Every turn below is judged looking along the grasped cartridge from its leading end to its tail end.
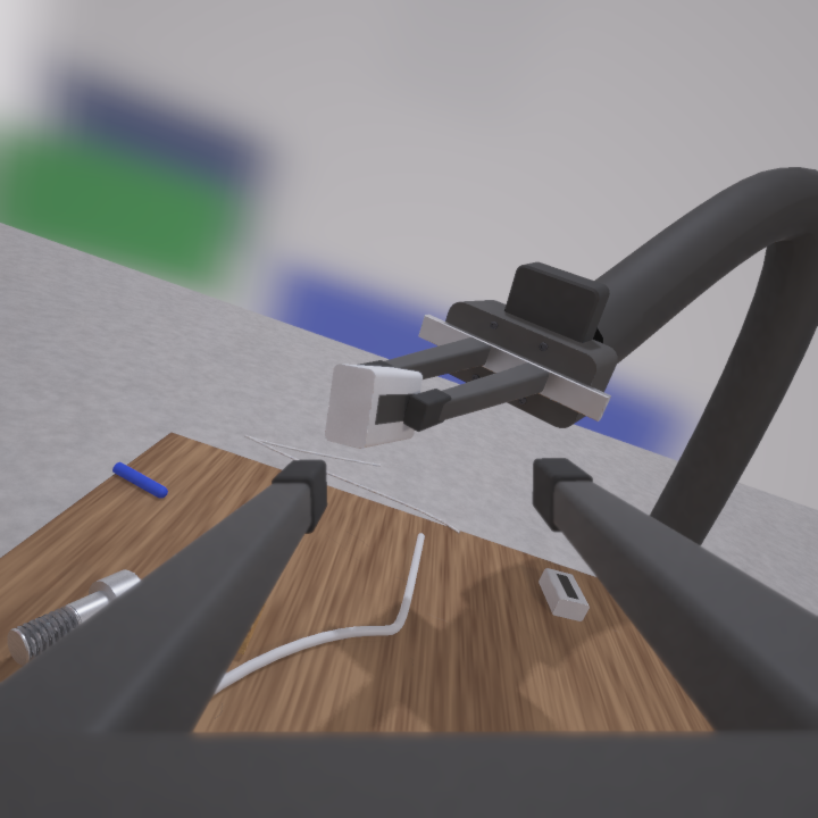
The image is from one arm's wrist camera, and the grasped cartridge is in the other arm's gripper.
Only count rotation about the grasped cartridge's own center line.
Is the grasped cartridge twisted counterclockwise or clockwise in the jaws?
Counterclockwise
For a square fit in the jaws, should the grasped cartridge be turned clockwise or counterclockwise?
Clockwise
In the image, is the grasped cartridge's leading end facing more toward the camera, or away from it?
Toward
